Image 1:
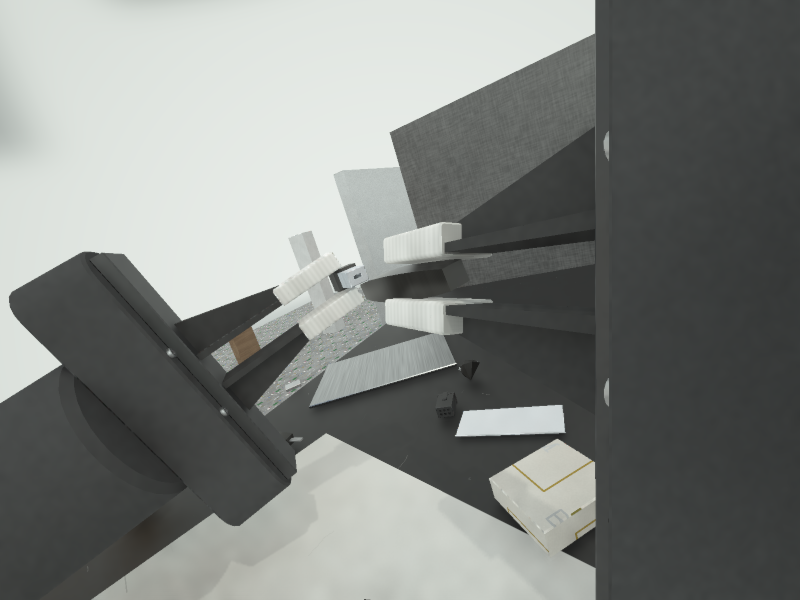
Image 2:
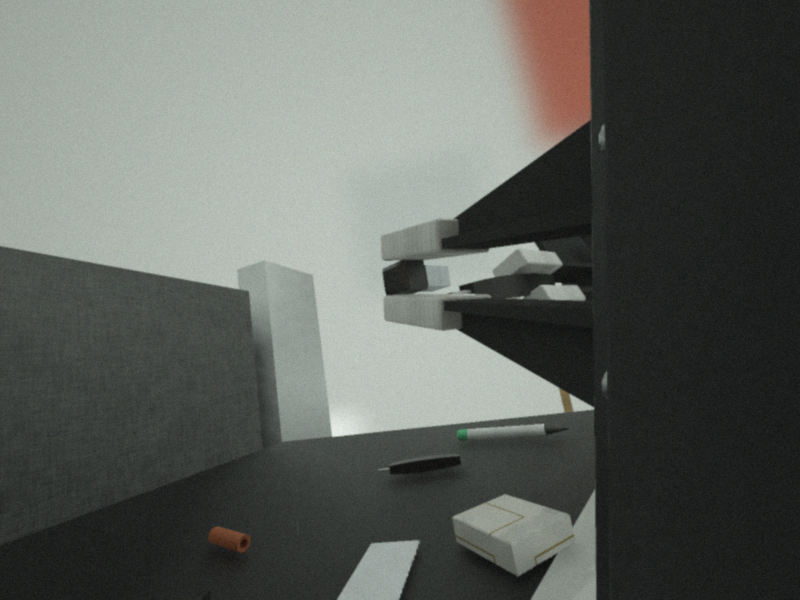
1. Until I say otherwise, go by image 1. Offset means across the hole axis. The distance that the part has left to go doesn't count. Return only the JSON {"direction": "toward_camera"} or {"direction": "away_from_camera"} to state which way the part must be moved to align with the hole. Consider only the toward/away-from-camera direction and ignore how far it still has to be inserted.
{"direction": "toward_camera"}

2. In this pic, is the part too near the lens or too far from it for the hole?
Too far

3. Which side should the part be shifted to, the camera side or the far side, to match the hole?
The camera side, 0.8 mm.

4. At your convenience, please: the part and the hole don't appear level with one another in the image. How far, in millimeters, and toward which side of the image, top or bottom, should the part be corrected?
Toward the top, 6.5 mm

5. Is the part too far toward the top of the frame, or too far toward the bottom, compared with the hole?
Too far toward the bottom

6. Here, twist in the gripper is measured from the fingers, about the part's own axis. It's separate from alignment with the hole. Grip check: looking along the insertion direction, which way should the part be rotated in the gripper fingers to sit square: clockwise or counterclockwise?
Clockwise

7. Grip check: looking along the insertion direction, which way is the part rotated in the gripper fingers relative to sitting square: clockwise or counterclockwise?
Counterclockwise

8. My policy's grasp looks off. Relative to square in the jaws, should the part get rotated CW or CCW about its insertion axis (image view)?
CW

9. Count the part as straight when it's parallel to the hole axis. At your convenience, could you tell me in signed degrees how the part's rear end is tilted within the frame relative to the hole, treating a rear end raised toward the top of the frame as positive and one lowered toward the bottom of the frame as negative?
+3.4°
